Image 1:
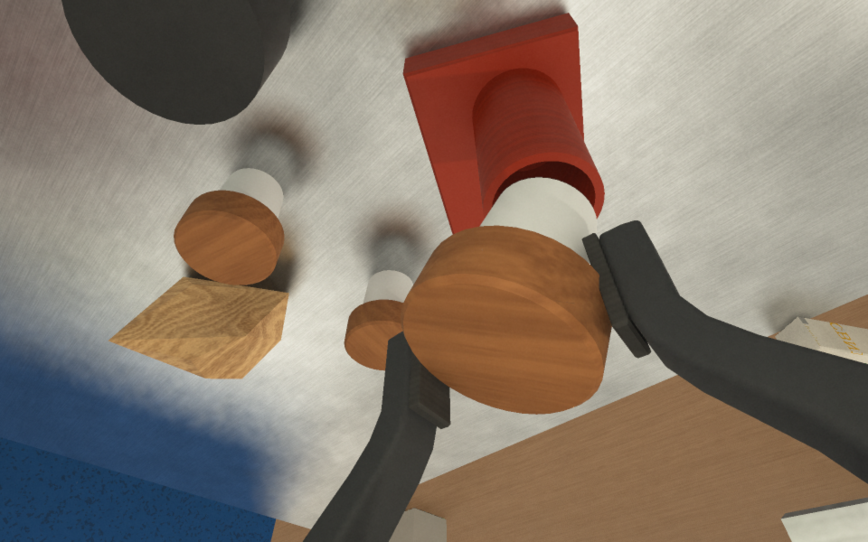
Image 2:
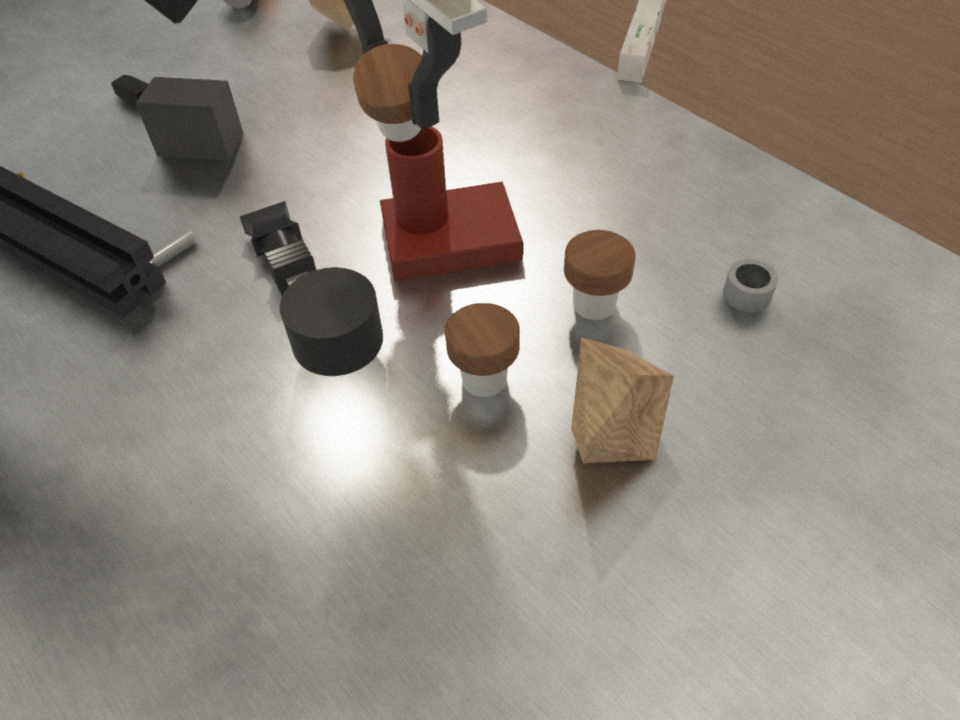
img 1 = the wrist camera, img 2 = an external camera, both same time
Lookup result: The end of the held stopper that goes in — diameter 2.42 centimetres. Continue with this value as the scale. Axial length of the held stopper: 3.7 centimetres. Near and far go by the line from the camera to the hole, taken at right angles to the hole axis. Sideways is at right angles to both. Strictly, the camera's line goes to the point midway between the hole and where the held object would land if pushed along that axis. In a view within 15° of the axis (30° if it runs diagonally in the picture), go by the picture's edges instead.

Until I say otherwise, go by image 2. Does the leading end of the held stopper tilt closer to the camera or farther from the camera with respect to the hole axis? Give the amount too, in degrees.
22 degrees farther

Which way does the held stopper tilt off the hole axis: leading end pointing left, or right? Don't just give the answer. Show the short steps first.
Leading end at (400, 121)
30 mm back along its center line: (392, 83)
If it were straight, that would be at (393, 65)
The difference has a component of 2.5 px left
At about 2.22 px/mm, that's 2.5 / 2.22 = 1.1 mm
Its tail end leans asin(1.1 / 30) = 2° that way, so its leading end points right
Final answer: Right

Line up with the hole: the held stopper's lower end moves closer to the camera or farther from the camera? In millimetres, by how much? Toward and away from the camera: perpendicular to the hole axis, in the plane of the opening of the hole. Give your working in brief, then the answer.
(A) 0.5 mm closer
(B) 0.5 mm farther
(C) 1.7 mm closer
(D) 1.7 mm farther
Image 2: leading end at (400, 121), hole at (413, 140)
Image 1: leading end at (543, 221), hole at (542, 206)
Let g be the gap along the axis, d the offset away from image 2's camera, and s the offset to the right in image 2
s ≈ -5.5 mm
In image 2 it looks 9.4 mm out along the axis: 0.81 g + 0.59 d = 9.4
In image 1 it looks -0.7 mm across the axis (right is positive): 0.98 d - 0.18 s = -0.7
Solving: g = 12.9 mm, d = -1.7 mm
Final answer: D
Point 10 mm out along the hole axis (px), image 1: (550, 232)
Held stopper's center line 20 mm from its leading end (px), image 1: (519, 285)
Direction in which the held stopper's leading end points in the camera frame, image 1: [0.38, -0.66, 0.65]
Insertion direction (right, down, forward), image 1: [0.01, -0.69, 0.73]
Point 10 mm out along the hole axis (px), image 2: (411, 123)
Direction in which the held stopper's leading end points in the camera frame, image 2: [0.02, 0.30, 0.96]
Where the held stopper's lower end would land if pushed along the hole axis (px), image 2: (402, 143)
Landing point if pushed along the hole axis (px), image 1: (534, 188)

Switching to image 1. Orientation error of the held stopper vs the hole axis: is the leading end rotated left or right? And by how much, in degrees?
21 degrees right

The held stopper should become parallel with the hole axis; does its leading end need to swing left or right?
Left
